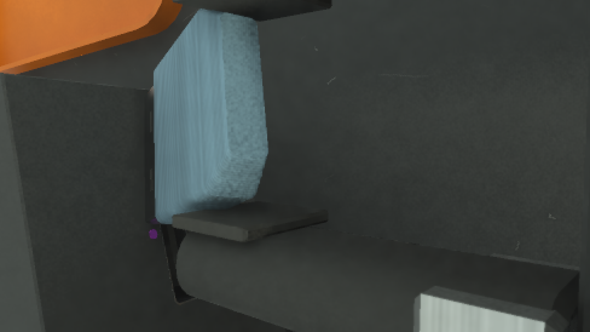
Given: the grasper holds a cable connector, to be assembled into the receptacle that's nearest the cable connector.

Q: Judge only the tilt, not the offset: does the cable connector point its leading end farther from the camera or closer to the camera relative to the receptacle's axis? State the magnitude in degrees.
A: 22.8° farther
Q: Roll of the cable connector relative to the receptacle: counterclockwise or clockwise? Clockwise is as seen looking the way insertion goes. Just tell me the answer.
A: clockwise
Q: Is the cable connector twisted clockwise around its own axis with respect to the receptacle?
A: yes
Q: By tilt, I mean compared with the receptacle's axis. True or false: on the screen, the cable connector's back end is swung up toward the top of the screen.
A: True
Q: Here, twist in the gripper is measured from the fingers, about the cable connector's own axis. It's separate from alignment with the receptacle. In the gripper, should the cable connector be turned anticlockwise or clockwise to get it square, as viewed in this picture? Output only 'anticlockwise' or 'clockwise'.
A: anticlockwise
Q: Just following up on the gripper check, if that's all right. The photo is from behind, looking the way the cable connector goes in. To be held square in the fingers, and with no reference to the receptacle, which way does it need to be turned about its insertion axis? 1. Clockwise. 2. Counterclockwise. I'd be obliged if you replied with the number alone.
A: 2
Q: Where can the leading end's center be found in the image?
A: (158, 158)
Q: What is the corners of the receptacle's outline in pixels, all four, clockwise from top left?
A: (148, 164), (170, 163), (199, 296), (176, 304)
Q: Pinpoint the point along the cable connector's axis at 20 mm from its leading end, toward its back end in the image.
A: (196, 124)
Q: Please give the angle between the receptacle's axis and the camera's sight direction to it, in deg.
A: 47.0
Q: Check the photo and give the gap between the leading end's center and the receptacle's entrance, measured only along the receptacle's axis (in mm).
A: 1.6
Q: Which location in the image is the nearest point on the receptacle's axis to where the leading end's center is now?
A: (179, 229)
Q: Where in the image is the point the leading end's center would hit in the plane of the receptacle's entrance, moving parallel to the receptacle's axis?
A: (153, 160)
